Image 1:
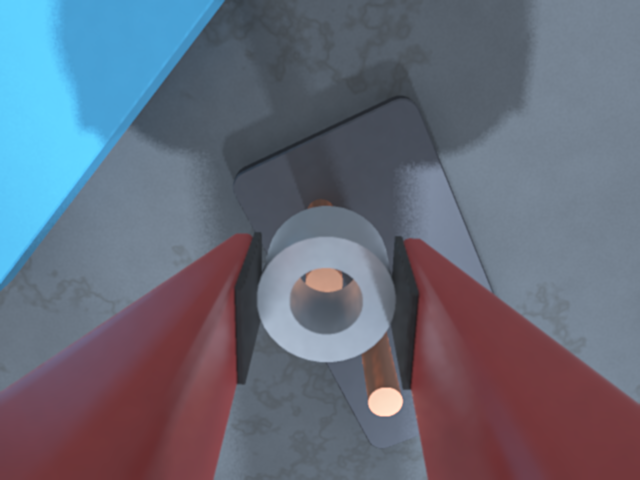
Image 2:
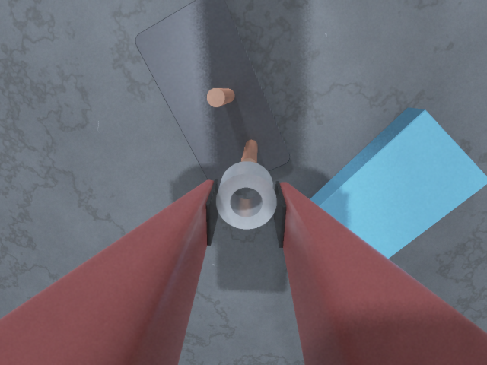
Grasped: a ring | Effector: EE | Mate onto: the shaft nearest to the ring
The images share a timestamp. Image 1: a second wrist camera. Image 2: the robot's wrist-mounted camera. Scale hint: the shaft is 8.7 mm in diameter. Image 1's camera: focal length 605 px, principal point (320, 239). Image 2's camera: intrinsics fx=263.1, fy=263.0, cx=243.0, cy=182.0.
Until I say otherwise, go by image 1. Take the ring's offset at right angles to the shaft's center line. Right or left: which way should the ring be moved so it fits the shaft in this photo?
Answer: left
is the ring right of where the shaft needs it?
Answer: yes
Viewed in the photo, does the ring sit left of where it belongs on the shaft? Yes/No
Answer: No
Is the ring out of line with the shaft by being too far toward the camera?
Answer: Yes
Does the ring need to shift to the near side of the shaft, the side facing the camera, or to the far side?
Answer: far
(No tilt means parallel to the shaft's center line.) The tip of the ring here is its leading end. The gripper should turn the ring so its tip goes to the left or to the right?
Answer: So the tip goes to the left.
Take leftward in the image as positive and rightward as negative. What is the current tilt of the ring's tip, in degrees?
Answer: -2°
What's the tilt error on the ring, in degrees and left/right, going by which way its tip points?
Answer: 2° right
